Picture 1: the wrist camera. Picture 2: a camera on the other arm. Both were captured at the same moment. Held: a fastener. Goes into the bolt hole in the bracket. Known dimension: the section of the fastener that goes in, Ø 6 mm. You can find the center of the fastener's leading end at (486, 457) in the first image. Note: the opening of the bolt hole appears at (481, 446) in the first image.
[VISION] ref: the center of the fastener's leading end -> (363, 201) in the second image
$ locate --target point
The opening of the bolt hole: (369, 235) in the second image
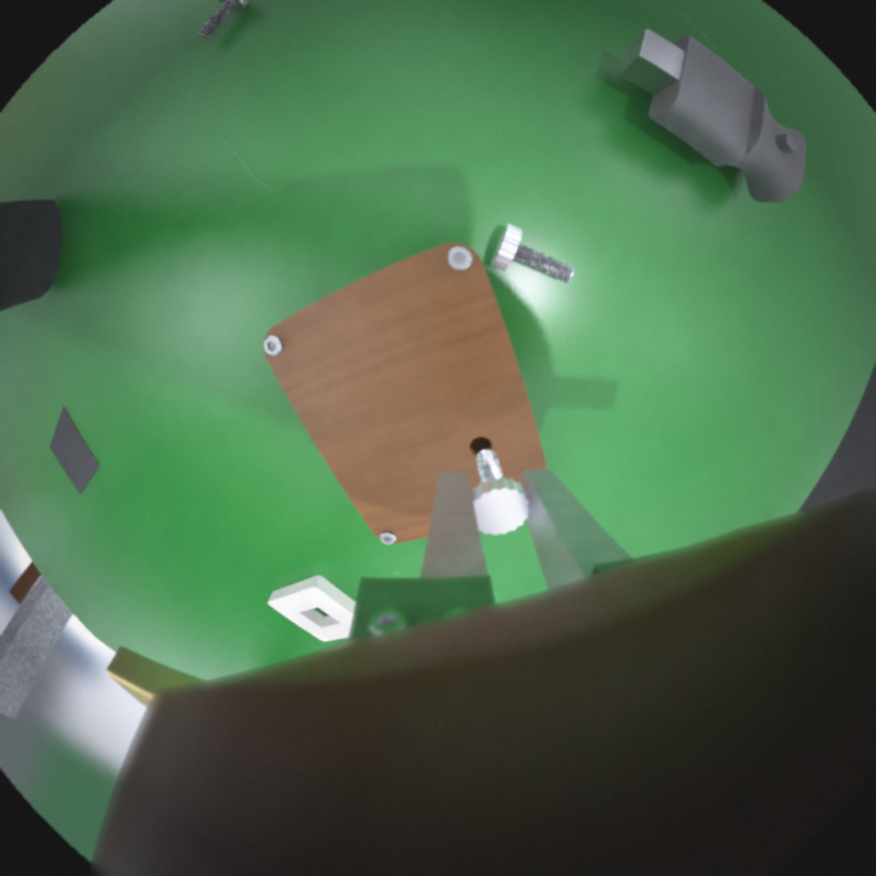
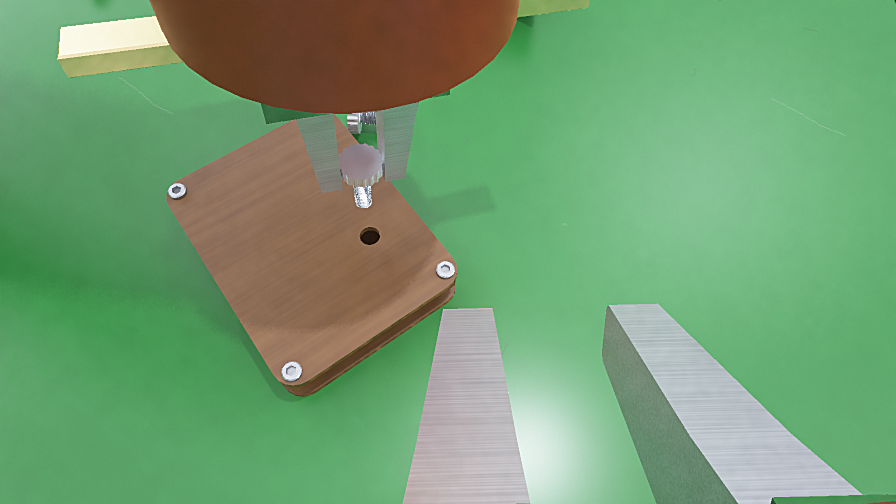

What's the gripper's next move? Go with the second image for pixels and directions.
Tilt the fastener's tail end 3.7° left, pivoting on its leading end. Shift the fastener 5 mm to the near side. Then slide it straight in.
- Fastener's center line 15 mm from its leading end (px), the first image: (494, 490)
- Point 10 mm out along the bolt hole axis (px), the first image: (482, 463)
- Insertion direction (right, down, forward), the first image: [0.05, -0.49, 0.87]
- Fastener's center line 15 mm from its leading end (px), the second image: (361, 177)
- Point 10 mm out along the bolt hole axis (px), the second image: (367, 222)
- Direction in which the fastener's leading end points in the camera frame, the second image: [-0.09, 0.46, 0.88]
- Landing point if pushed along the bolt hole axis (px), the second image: (367, 223)
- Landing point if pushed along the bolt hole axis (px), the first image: (482, 432)
